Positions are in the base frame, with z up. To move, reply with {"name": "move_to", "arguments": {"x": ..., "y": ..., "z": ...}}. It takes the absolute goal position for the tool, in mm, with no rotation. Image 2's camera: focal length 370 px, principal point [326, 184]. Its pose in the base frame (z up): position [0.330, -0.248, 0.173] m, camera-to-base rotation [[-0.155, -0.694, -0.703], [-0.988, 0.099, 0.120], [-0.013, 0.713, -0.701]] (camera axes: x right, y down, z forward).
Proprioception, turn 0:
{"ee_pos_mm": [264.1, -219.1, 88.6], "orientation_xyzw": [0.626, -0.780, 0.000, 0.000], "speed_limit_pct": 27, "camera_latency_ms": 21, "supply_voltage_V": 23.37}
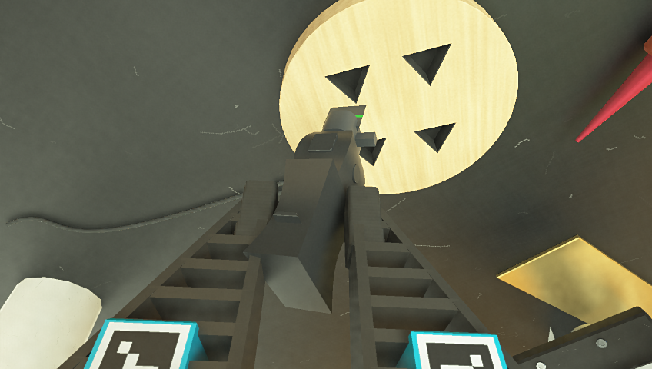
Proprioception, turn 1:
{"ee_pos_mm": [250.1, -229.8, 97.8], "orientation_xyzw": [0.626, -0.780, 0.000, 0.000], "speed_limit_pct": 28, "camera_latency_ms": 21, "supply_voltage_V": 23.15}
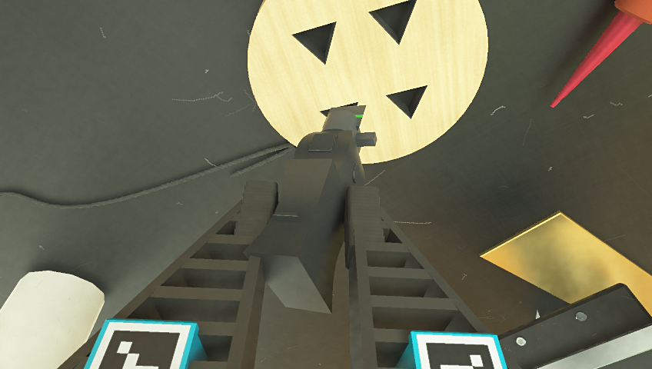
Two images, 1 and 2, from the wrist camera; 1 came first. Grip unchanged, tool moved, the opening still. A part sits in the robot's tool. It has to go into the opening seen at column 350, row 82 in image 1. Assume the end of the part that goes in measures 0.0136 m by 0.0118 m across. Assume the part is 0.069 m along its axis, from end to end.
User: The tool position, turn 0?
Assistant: [264.1, -219.1, 88.6]
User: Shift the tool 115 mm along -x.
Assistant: {"name": "move_to", "arguments": {"x": 135.1, "y": -229.8, "z": 97.8}}
